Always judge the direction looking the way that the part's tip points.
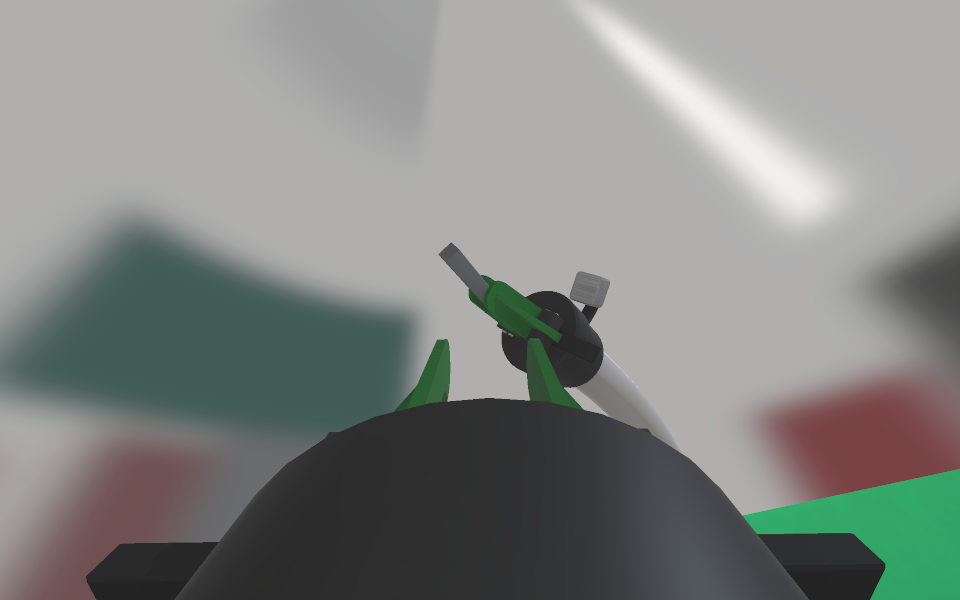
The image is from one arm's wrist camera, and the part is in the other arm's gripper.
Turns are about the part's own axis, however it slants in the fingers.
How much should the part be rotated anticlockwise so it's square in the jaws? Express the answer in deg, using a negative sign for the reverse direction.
-15
